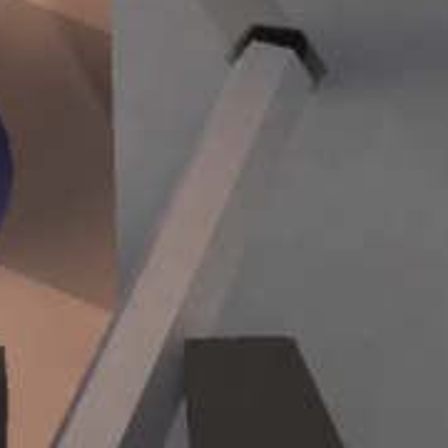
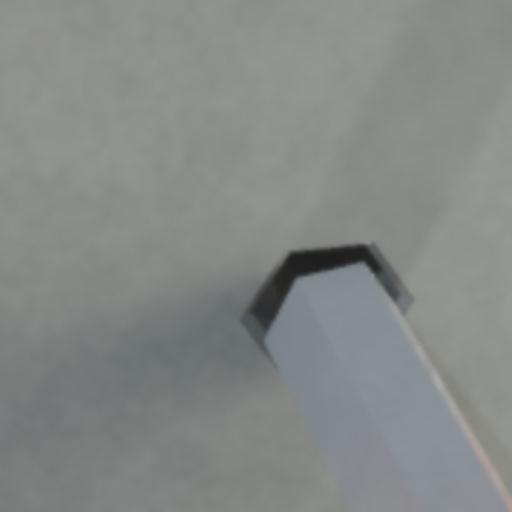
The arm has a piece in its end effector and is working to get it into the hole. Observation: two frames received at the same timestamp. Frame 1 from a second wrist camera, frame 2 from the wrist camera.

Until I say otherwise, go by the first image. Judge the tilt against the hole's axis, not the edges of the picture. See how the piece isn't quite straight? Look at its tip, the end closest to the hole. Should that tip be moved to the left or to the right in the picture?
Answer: Left
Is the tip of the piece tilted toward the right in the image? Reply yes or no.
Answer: yes
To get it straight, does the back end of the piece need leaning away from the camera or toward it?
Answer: Toward the camera
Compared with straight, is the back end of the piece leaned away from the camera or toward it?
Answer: Away from the camera
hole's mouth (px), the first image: (276, 63)
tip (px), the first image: (275, 69)
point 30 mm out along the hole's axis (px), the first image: (209, 396)
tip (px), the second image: (328, 318)
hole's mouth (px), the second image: (327, 309)
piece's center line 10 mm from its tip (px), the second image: (403, 454)
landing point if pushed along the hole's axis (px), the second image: (327, 309)
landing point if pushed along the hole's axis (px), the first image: (276, 64)
